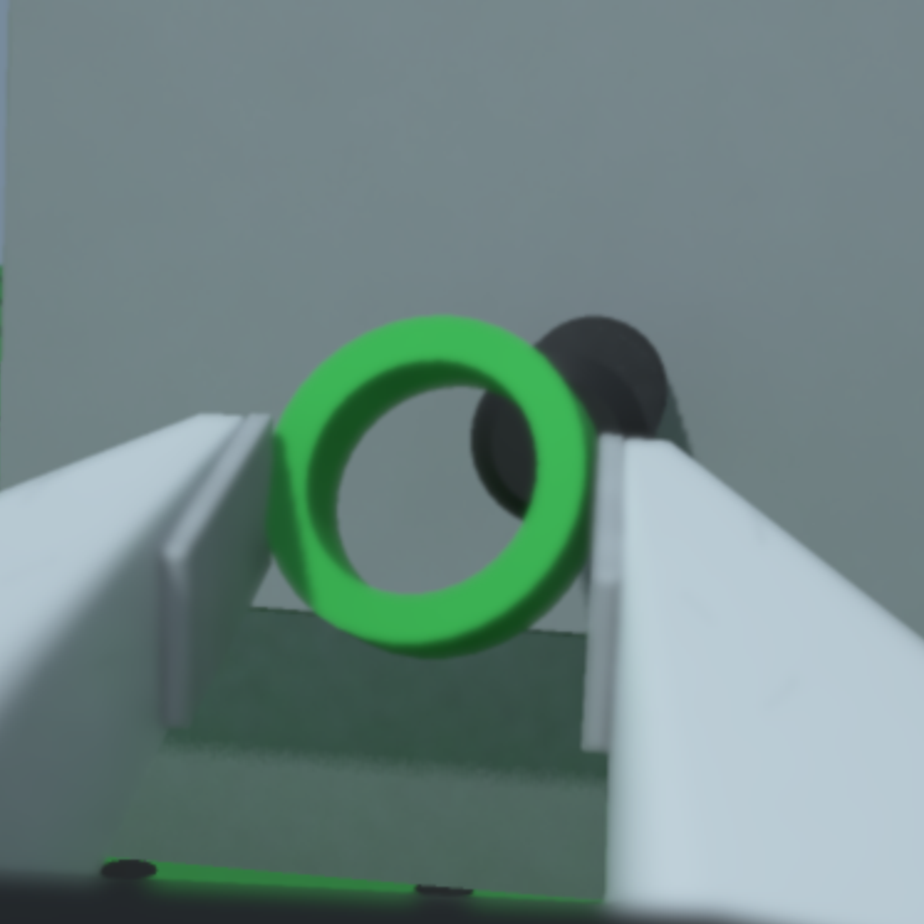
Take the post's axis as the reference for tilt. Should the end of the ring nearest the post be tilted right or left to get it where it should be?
left
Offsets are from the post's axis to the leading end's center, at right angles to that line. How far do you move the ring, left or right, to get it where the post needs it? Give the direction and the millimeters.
5.4 mm right
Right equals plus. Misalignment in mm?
-5.4 mm
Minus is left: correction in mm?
5.4 mm
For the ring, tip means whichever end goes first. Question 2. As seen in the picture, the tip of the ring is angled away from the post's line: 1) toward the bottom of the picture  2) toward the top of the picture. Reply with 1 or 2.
1
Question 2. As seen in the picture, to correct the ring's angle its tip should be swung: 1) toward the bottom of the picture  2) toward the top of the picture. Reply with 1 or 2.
2
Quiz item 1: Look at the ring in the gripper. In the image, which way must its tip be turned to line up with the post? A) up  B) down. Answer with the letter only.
A
